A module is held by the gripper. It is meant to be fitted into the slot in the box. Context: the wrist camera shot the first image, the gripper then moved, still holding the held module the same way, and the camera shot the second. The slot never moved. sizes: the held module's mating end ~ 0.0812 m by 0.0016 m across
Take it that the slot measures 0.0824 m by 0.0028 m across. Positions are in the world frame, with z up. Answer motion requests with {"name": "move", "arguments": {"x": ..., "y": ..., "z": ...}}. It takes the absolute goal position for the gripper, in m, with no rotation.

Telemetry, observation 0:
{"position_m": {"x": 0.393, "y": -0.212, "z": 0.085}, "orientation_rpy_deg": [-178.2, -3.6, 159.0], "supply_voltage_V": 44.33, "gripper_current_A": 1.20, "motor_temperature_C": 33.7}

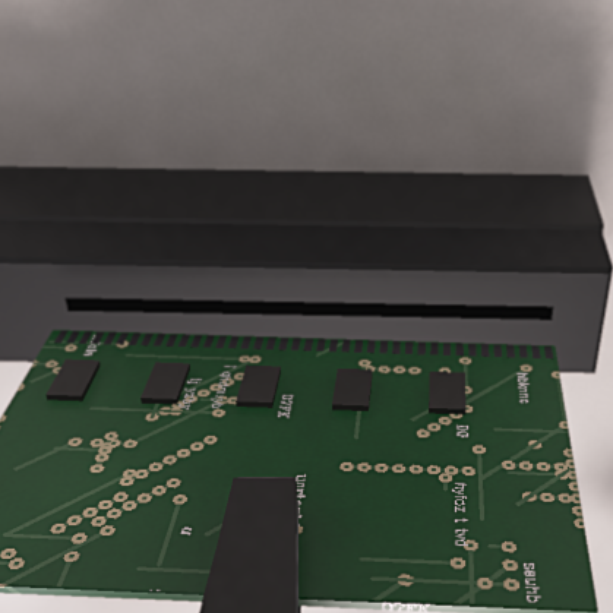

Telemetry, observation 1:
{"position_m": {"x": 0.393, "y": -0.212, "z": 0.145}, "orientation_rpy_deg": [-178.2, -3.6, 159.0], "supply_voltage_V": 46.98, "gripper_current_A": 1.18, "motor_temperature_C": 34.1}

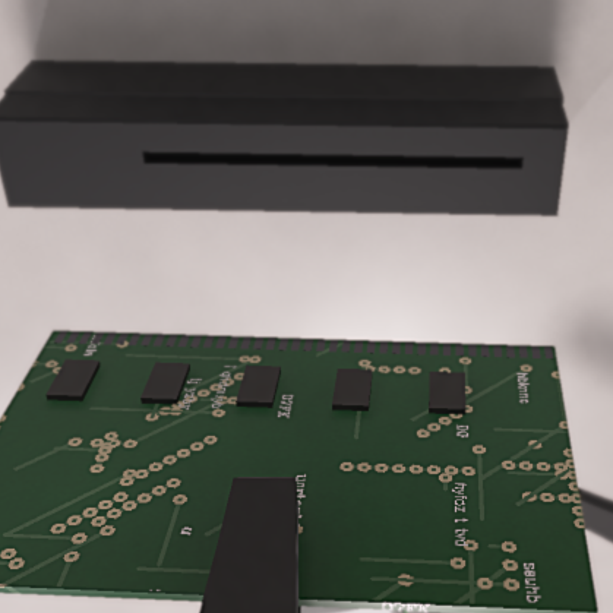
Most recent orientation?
[-178.2, -3.6, 159.0]

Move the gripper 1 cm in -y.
{"name": "move", "arguments": {"x": 0.393, "y": -0.222, "z": 0.145}}
